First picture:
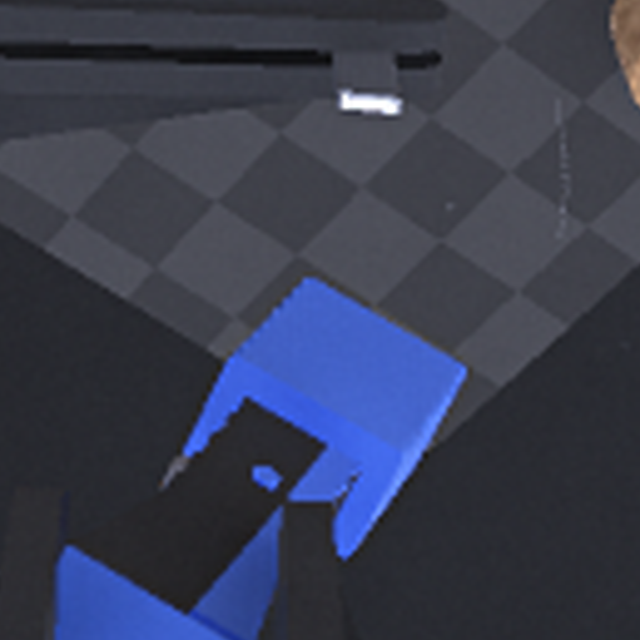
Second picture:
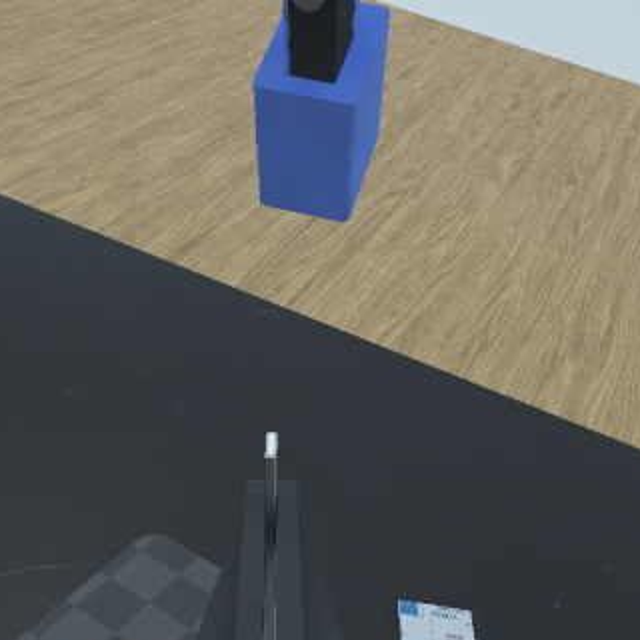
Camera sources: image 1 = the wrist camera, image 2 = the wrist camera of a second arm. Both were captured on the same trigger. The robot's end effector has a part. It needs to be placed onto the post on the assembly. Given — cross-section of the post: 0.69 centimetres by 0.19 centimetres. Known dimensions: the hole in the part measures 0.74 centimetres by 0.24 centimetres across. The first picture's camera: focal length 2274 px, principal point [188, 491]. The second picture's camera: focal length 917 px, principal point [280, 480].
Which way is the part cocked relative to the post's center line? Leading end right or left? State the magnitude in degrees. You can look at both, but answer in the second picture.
right, 1°
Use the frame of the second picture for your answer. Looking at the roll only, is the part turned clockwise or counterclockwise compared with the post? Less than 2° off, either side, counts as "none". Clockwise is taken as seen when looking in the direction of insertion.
clockwise
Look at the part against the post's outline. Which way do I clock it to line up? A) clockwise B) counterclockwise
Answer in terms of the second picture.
B
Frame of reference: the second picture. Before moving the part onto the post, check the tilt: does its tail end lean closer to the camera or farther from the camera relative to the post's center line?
closer
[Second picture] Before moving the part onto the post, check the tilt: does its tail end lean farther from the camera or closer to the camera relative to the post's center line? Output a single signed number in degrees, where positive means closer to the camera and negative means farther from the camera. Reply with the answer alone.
22
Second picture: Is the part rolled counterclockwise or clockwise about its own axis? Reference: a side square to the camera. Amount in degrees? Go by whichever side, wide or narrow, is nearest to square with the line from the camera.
clockwise, 15°
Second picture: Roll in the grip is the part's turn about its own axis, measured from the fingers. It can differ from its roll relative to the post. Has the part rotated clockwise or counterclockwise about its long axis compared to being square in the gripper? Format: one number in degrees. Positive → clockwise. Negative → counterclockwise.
20
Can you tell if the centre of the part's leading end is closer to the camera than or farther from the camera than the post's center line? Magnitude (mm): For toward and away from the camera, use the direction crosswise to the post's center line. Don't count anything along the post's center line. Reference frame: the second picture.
closer, 2 mm
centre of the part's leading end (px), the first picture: [361, 371]
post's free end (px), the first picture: [369, 104]
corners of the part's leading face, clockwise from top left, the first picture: [307, 272], [470, 366], [414, 468], [257, 376]
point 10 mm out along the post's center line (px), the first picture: [373, 140]
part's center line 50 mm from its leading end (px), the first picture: [149, 627]
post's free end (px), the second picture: [271, 443]
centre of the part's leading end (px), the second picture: [320, 169]
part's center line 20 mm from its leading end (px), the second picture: [323, 40]
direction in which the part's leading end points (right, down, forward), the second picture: [0.02, 0.45, 0.89]
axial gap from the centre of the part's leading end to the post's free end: 50 mm
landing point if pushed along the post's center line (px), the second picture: [308, 451]
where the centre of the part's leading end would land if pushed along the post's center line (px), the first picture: [341, 156]
